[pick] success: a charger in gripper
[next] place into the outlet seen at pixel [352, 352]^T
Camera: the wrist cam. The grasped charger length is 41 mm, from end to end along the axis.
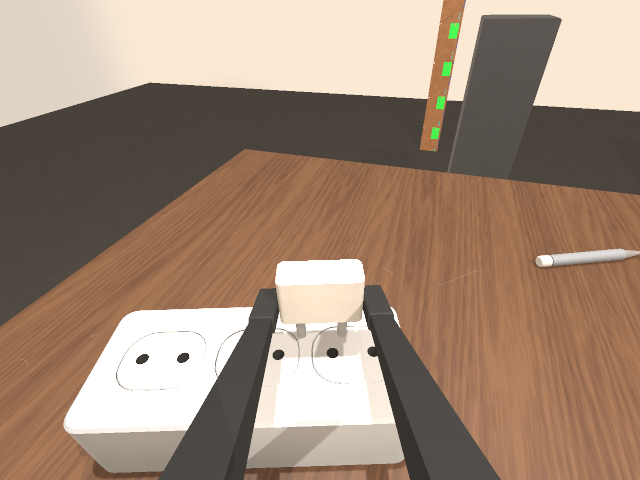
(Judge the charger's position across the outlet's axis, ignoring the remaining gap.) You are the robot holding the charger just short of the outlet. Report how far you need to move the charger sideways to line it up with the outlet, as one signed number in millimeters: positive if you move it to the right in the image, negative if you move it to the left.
+15 mm
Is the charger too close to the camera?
No.
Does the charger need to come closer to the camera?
Yes.
